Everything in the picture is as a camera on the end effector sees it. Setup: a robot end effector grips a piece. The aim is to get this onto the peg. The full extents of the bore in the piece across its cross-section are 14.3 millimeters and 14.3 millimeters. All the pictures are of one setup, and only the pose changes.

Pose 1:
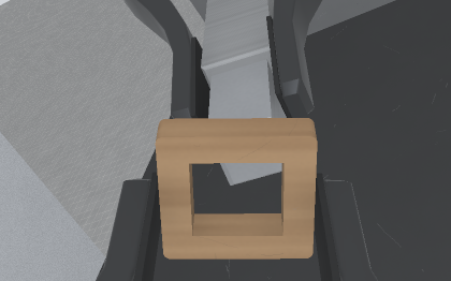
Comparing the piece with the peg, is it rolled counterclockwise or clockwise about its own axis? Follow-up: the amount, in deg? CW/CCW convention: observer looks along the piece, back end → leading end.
clockwise, 19°

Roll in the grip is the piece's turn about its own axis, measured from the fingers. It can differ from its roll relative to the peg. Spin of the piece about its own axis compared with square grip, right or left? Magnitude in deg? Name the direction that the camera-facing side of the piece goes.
left, 1°

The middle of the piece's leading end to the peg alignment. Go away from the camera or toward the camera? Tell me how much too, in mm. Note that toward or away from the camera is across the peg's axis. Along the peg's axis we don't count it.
away, 4.5 mm

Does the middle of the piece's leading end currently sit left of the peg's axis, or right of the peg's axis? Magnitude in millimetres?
left, 2.3 mm

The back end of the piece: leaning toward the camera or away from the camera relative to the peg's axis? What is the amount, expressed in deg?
0°

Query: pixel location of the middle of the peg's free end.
(250, 156)

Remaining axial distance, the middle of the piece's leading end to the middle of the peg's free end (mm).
11.1 mm

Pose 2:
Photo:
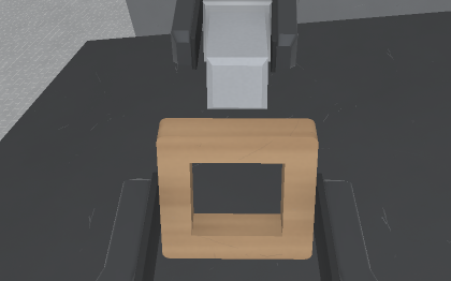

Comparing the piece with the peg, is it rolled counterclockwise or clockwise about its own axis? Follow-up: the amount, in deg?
0°

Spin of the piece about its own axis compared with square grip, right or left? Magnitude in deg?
0°

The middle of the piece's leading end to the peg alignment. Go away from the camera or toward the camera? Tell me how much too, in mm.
0.0 mm

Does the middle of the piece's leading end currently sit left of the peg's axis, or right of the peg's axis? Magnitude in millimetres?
0.0 mm

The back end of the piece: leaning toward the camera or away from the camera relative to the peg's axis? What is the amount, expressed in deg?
0°

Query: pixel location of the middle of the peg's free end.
(237, 86)

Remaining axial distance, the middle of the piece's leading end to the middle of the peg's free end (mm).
26.4 mm

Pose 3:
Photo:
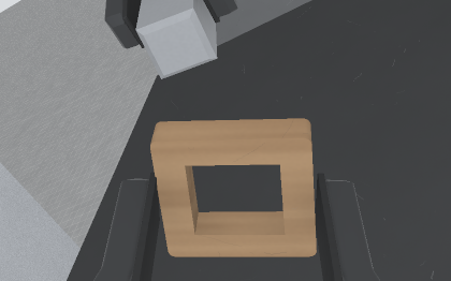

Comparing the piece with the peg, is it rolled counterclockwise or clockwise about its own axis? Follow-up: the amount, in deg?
clockwise, 17°

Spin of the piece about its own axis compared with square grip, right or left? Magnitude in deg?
left, 5°

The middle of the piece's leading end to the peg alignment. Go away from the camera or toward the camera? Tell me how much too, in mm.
toward, 8.5 mm

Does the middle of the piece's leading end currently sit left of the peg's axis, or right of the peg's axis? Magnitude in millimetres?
right, 10.5 mm

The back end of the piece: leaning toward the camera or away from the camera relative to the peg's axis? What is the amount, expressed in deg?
away, 4°

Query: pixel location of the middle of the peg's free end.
(176, 47)

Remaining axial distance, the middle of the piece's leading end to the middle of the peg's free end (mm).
27.7 mm

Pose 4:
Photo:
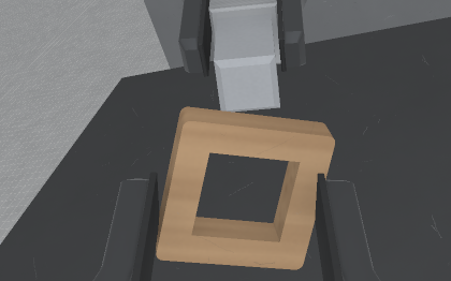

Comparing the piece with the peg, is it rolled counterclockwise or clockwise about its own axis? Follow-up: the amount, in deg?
clockwise, 19°

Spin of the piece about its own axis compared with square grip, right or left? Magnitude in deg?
right, 12°

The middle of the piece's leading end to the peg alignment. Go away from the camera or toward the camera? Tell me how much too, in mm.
toward, 1.2 mm

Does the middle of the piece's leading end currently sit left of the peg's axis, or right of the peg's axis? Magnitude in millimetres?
left, 1.4 mm

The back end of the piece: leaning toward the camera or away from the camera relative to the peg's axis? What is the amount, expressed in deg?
toward, 5°

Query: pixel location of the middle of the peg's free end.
(247, 87)

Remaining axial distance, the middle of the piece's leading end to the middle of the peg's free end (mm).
26.7 mm

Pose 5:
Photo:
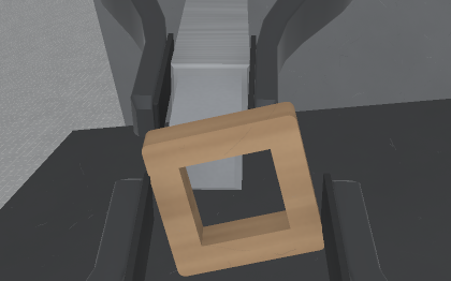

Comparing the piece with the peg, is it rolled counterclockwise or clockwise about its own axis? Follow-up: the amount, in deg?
counterclockwise, 13°

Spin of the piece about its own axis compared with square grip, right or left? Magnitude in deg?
left, 13°

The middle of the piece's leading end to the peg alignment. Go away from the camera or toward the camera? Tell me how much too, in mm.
toward, 1.1 mm

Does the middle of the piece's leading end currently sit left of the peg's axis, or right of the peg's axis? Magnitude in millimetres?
right, 5.0 mm

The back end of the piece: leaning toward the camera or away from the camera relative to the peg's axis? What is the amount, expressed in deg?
0°

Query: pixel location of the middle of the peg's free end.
(205, 161)

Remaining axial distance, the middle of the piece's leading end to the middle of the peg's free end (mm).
3.4 mm

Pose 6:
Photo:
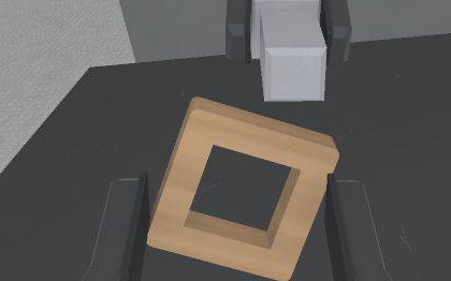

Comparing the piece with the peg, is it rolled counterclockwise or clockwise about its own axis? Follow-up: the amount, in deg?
clockwise, 19°

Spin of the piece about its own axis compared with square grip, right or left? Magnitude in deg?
right, 19°

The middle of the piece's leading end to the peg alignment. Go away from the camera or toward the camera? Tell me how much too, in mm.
toward, 2.1 mm

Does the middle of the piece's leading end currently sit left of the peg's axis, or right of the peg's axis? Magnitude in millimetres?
left, 11.9 mm

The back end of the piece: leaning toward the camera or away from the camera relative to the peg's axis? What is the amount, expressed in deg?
toward, 8°

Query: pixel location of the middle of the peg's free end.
(295, 77)

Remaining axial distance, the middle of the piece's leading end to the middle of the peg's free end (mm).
27.1 mm

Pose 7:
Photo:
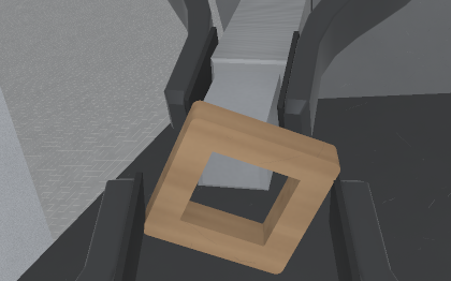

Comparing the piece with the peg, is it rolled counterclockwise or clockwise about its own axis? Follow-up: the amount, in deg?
clockwise, 26°

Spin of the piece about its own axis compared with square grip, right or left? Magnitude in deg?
right, 22°

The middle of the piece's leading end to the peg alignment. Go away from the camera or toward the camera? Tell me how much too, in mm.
toward, 0.7 mm

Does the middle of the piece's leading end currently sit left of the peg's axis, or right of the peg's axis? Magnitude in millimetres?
right, 2.4 mm

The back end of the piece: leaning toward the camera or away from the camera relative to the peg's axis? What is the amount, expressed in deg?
away, 2°

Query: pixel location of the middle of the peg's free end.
(229, 160)

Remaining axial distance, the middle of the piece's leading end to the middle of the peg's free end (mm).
2.7 mm

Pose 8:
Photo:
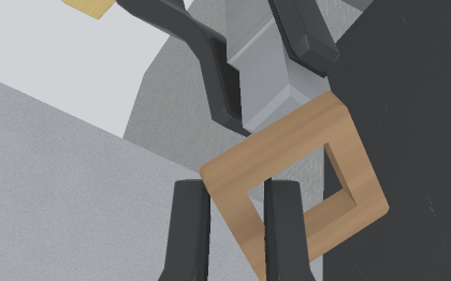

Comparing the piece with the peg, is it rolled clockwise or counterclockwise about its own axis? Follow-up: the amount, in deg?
clockwise, 26°

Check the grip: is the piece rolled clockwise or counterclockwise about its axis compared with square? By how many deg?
counterclockwise, 24°

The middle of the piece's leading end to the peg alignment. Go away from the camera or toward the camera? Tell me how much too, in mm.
toward, 1.3 mm

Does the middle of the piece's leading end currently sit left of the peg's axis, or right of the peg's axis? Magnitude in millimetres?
left, 1.4 mm

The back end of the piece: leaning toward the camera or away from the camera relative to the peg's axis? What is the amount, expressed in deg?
toward, 3°

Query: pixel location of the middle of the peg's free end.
(291, 128)

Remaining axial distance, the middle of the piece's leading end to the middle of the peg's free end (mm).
11.4 mm
